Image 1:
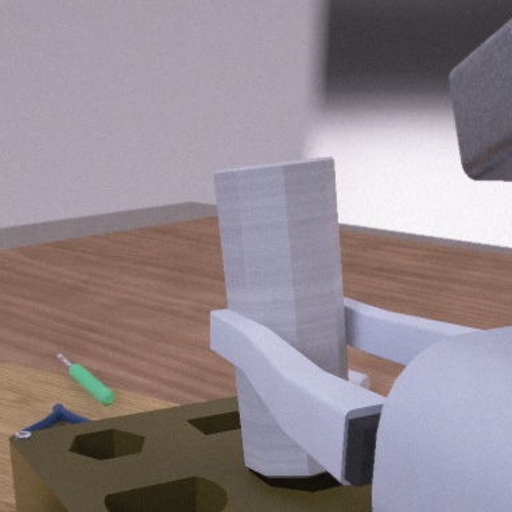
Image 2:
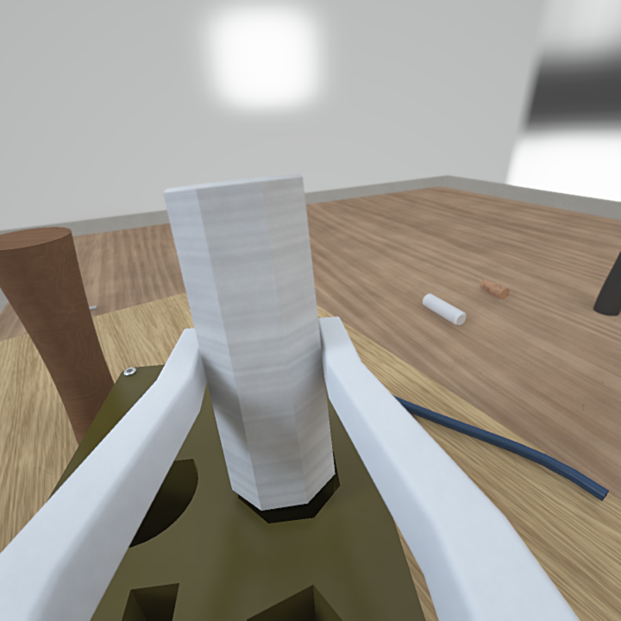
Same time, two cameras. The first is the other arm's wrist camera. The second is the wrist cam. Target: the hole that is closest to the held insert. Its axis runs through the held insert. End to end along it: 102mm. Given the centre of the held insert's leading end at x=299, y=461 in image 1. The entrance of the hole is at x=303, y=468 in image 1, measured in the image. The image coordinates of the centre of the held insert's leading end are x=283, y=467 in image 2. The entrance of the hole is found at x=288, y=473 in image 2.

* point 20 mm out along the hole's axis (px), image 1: x=305, y=417
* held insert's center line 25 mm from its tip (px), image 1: x=293, y=394
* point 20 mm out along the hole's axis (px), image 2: x=284, y=435
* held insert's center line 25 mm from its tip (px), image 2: x=274, y=411
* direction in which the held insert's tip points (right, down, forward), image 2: [0.11, 0.94, 0.33]
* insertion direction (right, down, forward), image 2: [0.04, 0.88, 0.47]
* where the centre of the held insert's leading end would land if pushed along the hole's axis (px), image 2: x=284, y=473
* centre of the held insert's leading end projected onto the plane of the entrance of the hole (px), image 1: x=299, y=469

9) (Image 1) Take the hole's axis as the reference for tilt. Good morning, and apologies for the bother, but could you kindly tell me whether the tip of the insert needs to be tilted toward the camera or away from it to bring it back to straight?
Away

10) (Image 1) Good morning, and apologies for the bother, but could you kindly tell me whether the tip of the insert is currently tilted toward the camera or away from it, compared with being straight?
Toward

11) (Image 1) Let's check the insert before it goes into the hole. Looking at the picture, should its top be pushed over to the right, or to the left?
Right

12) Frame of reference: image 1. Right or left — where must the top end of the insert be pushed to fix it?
It must be pushed to the right.

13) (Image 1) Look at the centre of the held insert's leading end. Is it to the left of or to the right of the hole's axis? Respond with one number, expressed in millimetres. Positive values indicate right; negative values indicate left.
-1

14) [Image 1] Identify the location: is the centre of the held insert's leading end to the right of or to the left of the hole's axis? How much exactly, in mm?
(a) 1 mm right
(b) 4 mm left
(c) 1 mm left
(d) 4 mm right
c

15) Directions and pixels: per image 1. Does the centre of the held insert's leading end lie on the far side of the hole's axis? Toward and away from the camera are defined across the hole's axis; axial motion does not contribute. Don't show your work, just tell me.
no
